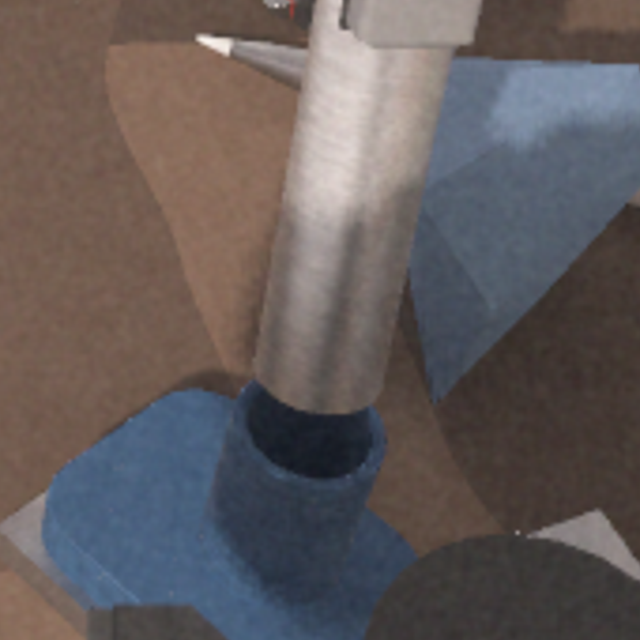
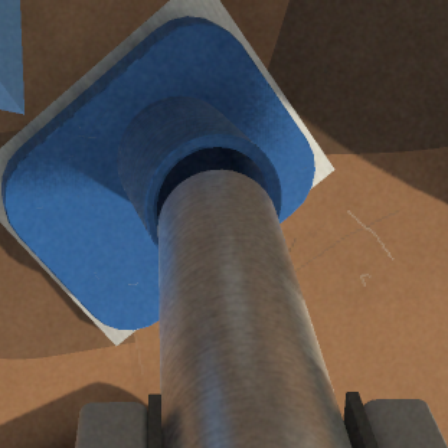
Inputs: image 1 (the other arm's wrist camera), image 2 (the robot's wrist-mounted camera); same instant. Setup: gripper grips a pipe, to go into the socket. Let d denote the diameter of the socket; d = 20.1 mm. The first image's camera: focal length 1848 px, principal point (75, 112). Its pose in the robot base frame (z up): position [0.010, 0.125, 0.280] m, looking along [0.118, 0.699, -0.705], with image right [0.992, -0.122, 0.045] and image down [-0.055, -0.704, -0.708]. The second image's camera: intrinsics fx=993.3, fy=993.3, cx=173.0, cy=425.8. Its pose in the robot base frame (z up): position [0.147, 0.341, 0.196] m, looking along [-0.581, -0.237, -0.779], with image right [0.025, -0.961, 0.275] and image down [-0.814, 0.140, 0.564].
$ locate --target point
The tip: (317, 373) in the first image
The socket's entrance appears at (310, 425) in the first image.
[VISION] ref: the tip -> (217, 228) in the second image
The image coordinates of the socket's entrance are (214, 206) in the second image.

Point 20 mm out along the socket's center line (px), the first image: (339, 338)
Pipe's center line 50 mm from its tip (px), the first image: (372, 89)
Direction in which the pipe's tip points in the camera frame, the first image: [-0.09, 0.87, 0.49]
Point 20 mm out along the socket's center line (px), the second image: (244, 244)
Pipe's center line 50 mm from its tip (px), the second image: (241, 370)
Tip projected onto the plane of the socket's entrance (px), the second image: (204, 210)
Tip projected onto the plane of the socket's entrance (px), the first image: (304, 416)
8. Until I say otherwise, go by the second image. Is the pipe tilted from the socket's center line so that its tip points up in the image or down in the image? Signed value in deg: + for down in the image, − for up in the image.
-1
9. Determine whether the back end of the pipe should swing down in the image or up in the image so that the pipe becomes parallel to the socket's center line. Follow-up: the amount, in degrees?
Up, 1 deg
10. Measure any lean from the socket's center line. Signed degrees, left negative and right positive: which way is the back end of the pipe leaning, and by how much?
-11°
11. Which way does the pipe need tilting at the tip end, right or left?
Left
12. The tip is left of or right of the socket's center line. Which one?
Left
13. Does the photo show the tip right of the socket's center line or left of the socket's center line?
Left
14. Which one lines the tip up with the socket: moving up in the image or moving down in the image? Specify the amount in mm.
Up, 0.6 mm
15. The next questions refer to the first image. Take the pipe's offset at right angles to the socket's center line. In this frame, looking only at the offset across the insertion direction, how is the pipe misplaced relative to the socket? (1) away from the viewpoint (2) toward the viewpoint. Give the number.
1
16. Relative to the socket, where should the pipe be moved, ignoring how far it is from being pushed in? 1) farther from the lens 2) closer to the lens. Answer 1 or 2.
2
